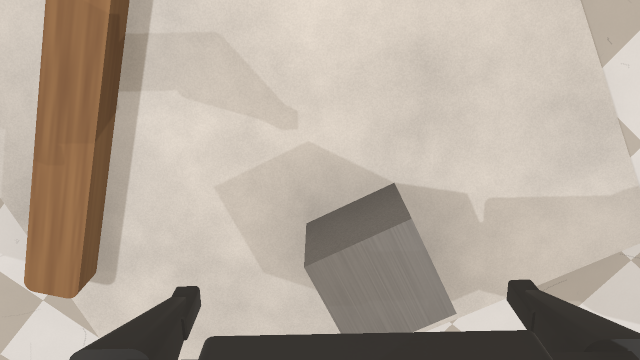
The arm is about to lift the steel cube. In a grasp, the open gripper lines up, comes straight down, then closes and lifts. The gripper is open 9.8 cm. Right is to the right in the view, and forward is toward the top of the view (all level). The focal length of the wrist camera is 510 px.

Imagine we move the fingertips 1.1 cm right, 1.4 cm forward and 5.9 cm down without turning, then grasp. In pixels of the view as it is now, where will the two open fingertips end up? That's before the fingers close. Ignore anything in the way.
(254, 196) and (486, 192)

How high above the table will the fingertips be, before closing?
2.9 cm

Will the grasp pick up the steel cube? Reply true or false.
false

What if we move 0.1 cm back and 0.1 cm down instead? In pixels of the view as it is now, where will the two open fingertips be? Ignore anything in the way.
(201, 296) and (505, 290)
